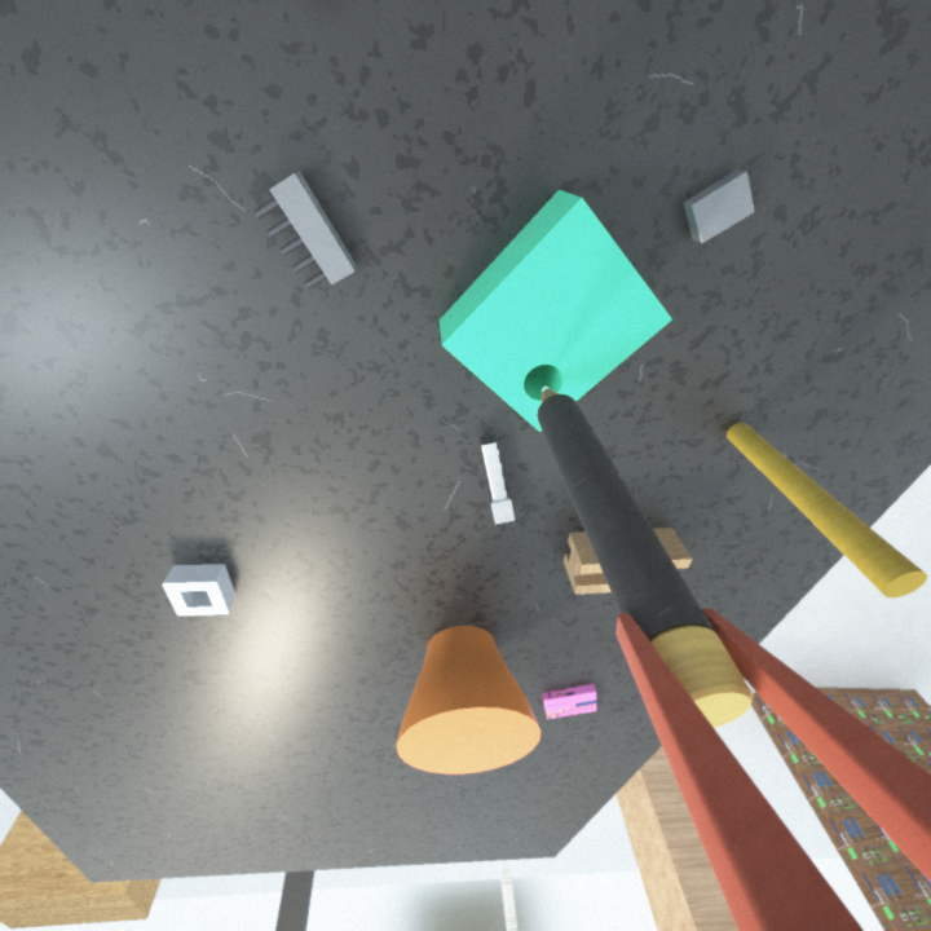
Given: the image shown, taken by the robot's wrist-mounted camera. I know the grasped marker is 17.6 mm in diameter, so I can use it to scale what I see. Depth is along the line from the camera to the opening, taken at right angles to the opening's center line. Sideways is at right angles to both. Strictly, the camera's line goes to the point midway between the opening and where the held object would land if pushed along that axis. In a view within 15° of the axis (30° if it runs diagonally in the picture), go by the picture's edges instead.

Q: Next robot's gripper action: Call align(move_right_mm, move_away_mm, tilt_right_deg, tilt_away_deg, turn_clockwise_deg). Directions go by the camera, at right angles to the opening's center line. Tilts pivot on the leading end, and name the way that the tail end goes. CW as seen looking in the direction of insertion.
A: align(0.3, -0.2, 0, 0, 0)

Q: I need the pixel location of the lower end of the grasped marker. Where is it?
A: (544,388)

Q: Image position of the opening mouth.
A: (543,382)

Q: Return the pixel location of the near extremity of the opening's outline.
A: (534,367)

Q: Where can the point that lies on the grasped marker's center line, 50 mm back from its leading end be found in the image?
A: (575,447)

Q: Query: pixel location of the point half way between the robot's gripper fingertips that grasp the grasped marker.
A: (662,618)

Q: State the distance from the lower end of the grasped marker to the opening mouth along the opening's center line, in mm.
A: 4.6 mm

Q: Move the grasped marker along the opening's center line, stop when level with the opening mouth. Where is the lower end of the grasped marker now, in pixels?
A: (542,383)
